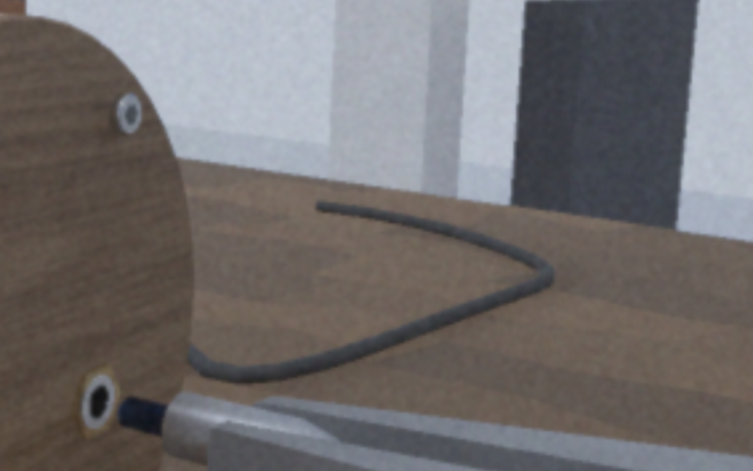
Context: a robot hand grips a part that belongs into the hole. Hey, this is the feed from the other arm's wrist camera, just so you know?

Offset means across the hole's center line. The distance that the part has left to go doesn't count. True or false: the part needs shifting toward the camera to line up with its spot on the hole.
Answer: True

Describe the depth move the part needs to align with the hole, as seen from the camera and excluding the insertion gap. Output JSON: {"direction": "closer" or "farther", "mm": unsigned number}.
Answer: {"direction": "closer", "mm": 3.9}

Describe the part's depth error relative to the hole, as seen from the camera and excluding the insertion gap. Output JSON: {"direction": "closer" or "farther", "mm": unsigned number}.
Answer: {"direction": "farther", "mm": 3.9}
